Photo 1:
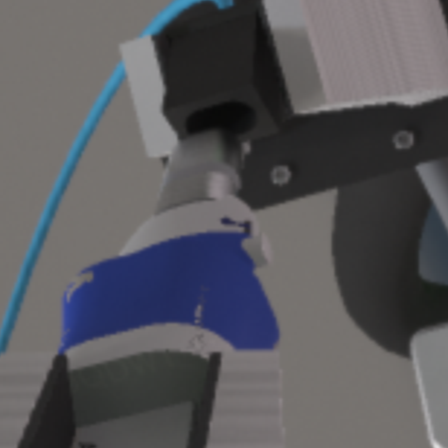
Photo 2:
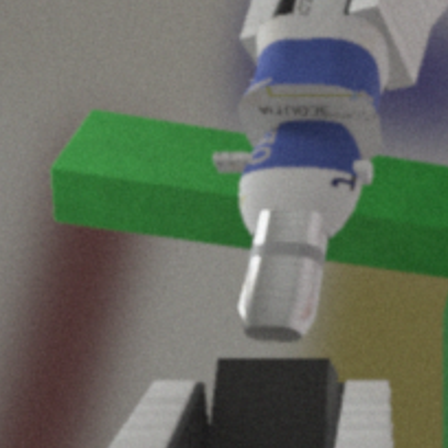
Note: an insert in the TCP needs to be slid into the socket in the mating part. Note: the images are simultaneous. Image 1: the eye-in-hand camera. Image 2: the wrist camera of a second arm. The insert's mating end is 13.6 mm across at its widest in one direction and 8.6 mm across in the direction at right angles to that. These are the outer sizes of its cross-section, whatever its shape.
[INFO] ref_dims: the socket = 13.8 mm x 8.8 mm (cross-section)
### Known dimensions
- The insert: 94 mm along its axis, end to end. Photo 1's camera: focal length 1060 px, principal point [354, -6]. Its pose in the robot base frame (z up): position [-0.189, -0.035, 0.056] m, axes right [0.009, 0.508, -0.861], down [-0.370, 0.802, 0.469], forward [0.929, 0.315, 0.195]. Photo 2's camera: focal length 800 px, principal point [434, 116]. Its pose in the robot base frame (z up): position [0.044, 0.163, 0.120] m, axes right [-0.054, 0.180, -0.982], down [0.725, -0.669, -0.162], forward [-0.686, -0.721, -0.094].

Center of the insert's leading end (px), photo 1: [209, 144]
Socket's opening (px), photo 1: [221, 122]
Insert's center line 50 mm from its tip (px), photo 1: [167, 346]
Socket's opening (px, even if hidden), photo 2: [280, 366]
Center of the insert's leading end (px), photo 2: [273, 334]
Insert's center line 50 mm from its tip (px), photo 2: [314, 111]
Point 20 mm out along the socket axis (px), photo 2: [290, 251]
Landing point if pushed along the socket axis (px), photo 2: [270, 366]
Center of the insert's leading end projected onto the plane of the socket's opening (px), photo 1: [211, 123]
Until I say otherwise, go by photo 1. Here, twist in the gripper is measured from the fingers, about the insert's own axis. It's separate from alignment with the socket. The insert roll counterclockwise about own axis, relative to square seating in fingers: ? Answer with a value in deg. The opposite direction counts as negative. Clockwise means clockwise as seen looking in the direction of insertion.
17
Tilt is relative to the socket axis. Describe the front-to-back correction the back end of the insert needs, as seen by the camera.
Leaning away from the camera
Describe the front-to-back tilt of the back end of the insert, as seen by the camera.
Leaning toward the camera
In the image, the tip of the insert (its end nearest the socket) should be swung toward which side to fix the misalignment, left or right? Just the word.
left
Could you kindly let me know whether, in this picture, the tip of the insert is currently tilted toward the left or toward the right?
The tip is tilted toward the right.
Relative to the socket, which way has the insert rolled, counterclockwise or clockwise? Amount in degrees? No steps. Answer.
Clockwise, 3°
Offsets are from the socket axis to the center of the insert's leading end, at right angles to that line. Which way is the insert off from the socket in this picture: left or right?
left
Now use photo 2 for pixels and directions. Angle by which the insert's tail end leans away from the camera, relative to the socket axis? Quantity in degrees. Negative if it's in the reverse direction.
11
